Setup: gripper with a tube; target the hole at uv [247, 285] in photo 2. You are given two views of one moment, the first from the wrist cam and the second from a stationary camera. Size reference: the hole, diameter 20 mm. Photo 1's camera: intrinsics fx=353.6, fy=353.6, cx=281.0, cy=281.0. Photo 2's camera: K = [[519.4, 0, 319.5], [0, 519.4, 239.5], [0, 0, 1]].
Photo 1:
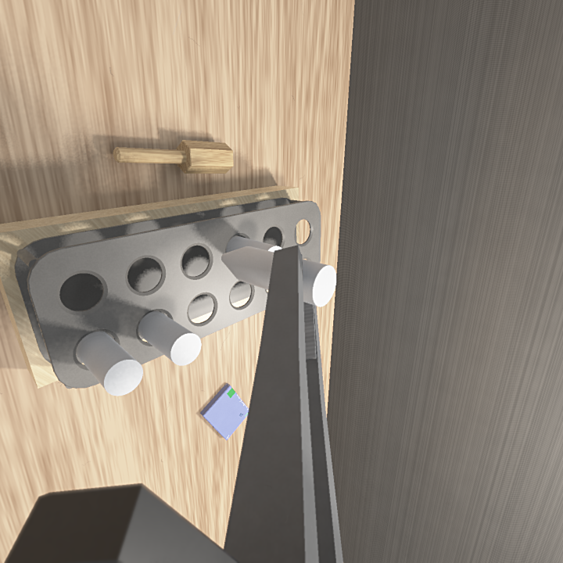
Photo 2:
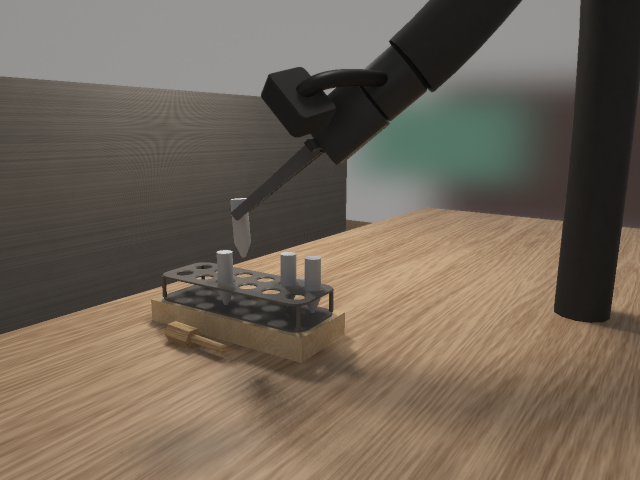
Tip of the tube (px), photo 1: (224, 257)
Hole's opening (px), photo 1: (197, 261)
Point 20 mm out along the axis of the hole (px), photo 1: (216, 268)
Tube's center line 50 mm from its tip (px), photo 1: (300, 279)
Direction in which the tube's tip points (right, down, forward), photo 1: [-0.77, -0.23, 0.60]
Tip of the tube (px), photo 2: (243, 257)
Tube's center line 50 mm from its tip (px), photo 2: (239, 211)
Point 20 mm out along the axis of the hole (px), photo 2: (247, 268)
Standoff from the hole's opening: 36.4 mm
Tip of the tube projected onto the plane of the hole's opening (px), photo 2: (244, 289)
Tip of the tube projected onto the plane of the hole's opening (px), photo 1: (187, 245)
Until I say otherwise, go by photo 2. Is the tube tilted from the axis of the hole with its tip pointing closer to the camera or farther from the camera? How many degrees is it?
Closer, 4°
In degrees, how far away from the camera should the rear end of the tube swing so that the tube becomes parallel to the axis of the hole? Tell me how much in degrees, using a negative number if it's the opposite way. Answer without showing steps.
-4
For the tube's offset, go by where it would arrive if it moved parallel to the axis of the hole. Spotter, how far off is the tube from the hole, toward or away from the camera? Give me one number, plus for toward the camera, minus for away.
+11.9 mm
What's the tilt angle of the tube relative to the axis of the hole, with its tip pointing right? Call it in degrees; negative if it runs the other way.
4
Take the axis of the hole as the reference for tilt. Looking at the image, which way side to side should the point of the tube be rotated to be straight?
Left
